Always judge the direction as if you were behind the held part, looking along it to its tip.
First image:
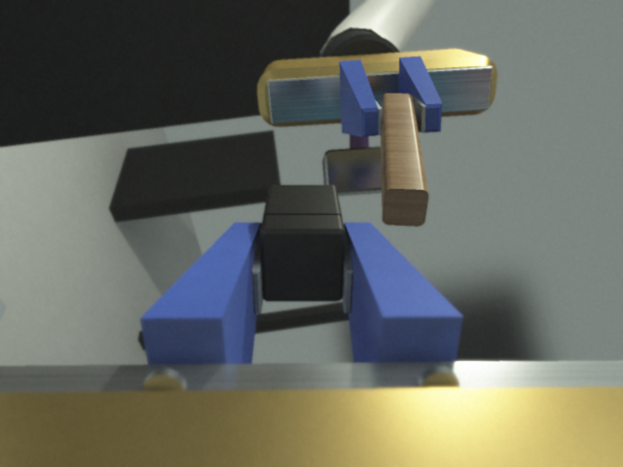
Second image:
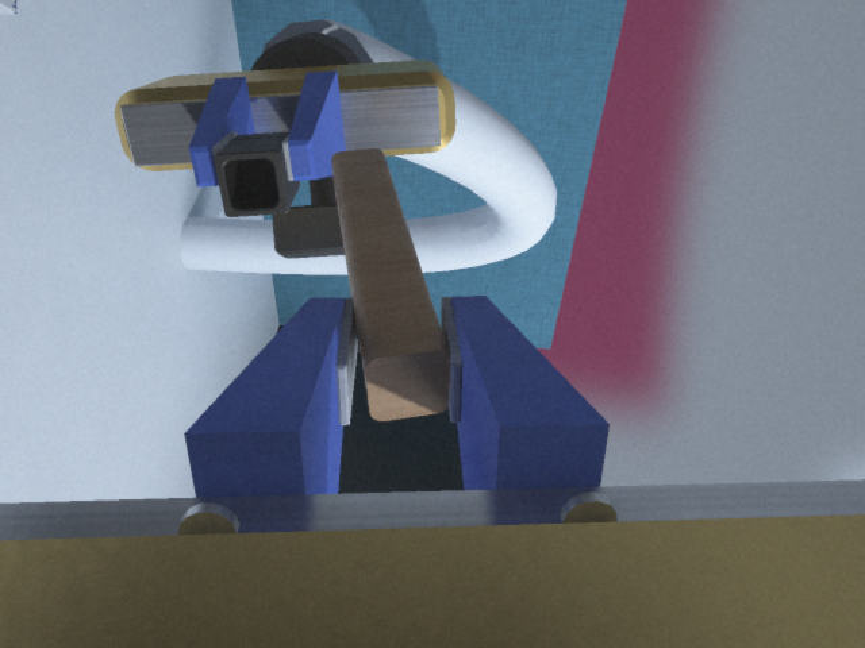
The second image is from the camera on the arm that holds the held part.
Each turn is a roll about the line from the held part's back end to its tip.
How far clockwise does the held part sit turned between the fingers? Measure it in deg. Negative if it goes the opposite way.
-2

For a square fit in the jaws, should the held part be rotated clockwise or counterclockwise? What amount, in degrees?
2° clockwise

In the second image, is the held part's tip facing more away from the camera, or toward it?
away
